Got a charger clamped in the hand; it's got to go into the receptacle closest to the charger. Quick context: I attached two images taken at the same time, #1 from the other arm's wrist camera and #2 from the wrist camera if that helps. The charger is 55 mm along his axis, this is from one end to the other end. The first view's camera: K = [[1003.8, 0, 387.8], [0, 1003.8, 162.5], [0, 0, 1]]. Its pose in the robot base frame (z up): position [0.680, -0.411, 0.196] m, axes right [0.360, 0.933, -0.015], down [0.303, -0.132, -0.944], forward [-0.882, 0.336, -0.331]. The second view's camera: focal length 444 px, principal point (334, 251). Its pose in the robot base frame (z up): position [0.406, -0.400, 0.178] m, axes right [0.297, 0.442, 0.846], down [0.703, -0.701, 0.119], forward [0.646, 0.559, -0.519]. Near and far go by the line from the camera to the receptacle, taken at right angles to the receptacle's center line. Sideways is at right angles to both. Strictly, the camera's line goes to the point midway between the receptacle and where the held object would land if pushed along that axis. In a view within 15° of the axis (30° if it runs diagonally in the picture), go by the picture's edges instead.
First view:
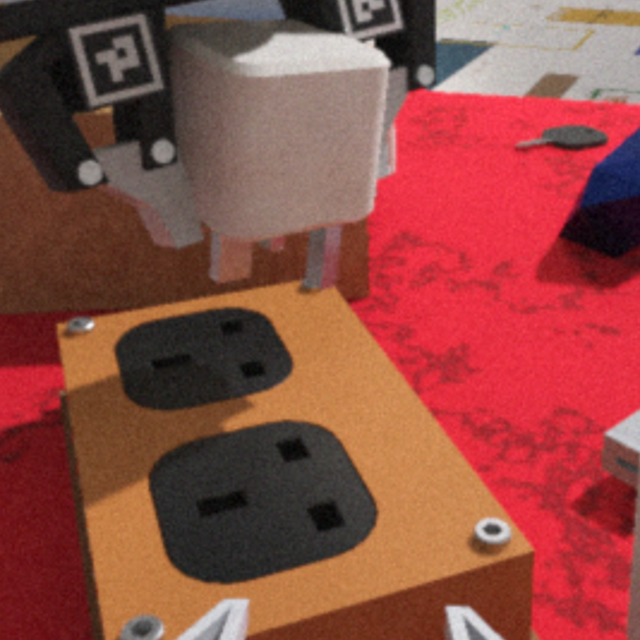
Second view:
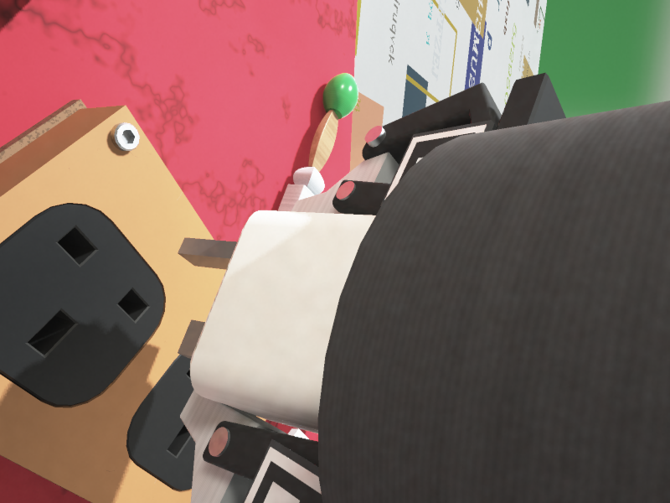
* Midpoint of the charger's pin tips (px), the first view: (259, 272)
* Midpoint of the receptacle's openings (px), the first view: (202, 353)
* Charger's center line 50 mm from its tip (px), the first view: (274, 60)
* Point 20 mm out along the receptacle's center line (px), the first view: (195, 278)
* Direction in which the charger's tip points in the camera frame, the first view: [-0.11, 0.94, 0.33]
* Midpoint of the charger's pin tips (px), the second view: (200, 308)
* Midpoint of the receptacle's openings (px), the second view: (78, 307)
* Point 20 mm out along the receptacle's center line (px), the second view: (129, 324)
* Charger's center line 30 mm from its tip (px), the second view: (310, 326)
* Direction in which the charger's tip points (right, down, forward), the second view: [-0.90, -0.08, 0.42]
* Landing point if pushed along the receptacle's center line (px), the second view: (139, 292)
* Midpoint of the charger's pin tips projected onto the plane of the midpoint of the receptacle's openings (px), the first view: (264, 362)
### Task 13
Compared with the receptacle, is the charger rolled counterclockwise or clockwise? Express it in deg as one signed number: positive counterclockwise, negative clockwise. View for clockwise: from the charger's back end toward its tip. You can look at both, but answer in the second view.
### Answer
16
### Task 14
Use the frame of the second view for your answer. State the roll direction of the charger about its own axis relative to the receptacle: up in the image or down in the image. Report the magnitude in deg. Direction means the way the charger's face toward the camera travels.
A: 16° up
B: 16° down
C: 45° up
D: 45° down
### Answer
B
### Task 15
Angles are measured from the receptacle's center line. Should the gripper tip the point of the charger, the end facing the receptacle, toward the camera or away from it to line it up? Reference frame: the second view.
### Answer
Away from it
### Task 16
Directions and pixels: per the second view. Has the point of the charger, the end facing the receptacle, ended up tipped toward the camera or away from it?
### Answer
Toward the camera
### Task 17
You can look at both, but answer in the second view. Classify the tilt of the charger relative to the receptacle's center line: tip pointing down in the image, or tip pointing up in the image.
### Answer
Down
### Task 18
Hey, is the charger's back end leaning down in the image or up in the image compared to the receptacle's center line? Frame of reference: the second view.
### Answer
Up
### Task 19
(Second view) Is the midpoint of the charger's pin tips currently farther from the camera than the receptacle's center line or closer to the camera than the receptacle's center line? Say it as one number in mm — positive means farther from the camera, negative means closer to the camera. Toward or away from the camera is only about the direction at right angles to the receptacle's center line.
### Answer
14.1
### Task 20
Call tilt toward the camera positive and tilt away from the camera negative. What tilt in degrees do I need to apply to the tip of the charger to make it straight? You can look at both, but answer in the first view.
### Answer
+2°
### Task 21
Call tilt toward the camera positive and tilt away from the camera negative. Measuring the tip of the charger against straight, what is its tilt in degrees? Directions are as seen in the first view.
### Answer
-2°
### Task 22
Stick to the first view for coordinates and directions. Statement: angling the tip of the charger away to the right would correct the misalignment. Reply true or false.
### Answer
true
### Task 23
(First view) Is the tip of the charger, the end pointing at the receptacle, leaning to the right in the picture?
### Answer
No
